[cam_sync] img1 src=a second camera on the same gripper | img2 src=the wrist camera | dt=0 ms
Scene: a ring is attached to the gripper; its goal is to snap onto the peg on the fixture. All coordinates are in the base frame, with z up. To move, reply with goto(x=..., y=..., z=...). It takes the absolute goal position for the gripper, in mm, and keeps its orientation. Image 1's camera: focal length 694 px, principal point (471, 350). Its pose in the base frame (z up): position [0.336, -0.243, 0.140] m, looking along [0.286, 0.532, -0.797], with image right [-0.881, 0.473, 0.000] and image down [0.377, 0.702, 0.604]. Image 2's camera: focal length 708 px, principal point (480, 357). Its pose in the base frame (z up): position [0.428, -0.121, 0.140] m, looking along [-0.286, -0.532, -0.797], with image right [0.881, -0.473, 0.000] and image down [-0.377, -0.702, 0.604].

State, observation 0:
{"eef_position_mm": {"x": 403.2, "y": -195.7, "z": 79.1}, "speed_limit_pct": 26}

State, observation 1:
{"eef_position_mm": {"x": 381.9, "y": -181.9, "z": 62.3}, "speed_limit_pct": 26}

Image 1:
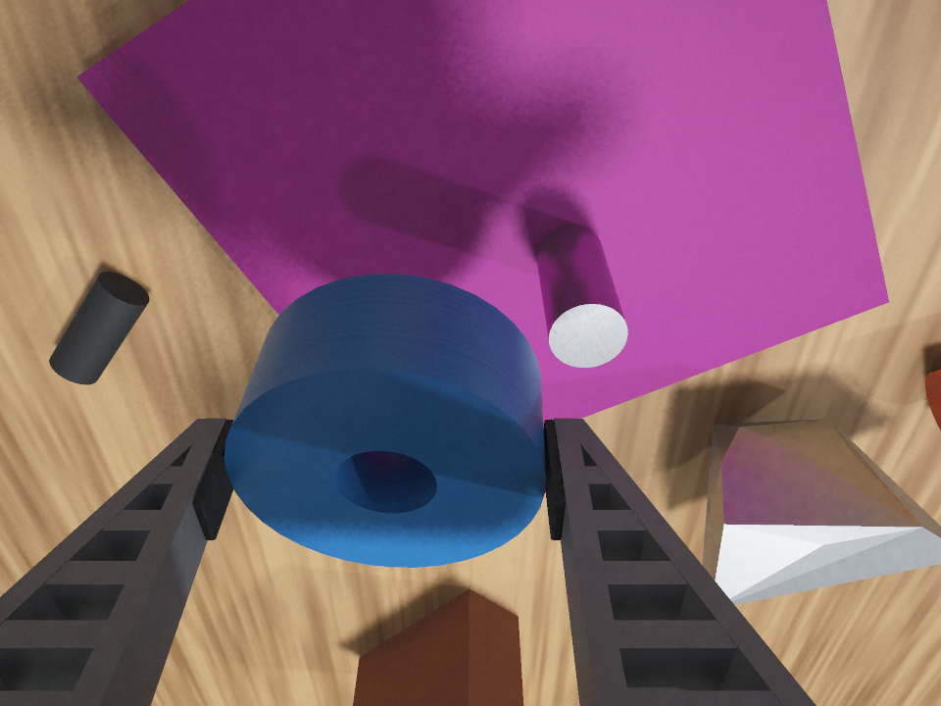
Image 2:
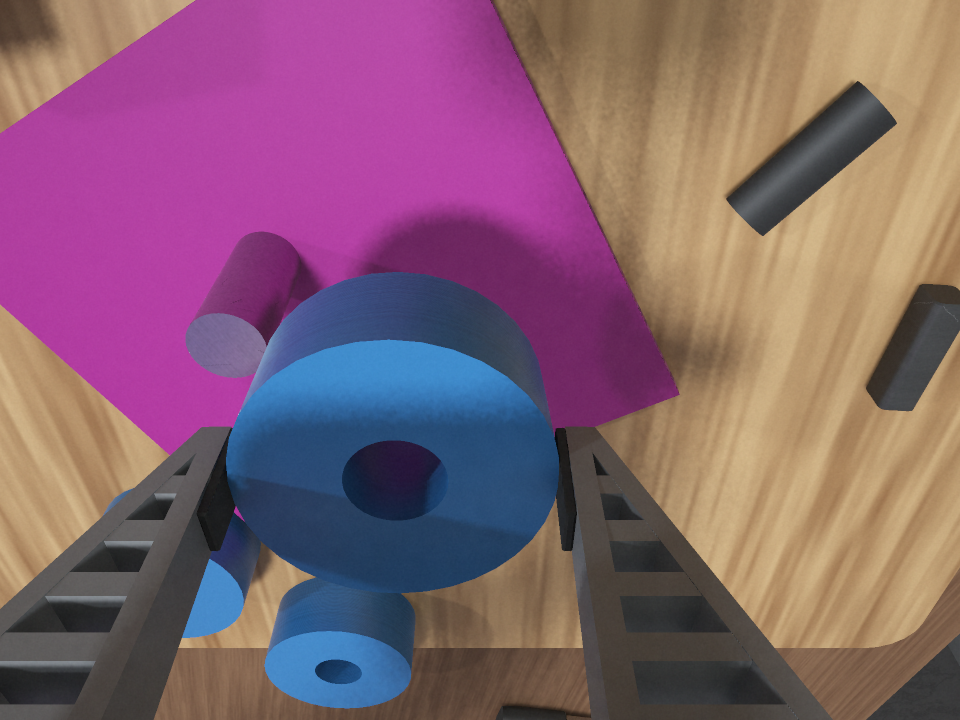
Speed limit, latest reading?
26%
